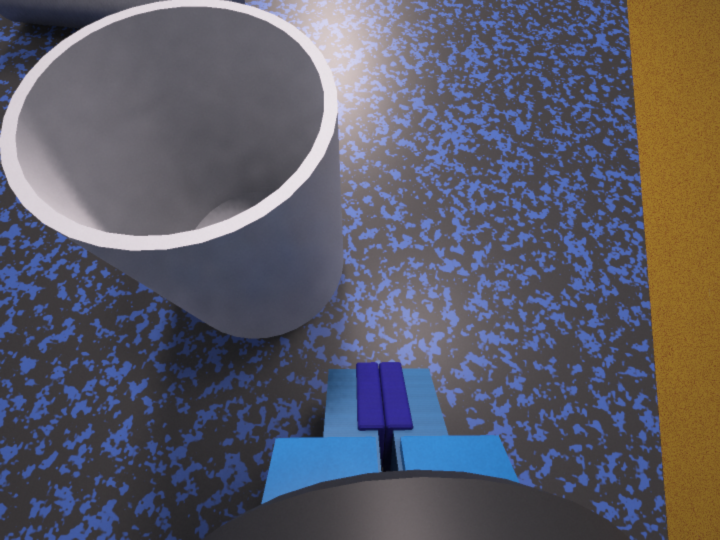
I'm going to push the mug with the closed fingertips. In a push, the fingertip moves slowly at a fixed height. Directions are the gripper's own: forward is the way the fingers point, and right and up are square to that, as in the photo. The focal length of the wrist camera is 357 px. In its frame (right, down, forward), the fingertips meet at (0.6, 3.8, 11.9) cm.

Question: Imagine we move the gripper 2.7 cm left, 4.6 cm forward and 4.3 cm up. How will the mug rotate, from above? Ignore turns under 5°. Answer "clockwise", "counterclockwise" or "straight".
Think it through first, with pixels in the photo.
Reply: The push goes from (377, 384) to (304, 217).
In the photo, it goes mostly up.
The center of mass is at (239, 203). Projected to the push's height, it's at (235, 197).
The push's line passes right of the center of mass.
Pushing up, right of the center of mass, turns it counterclockwise.
Answer: counterclockwise
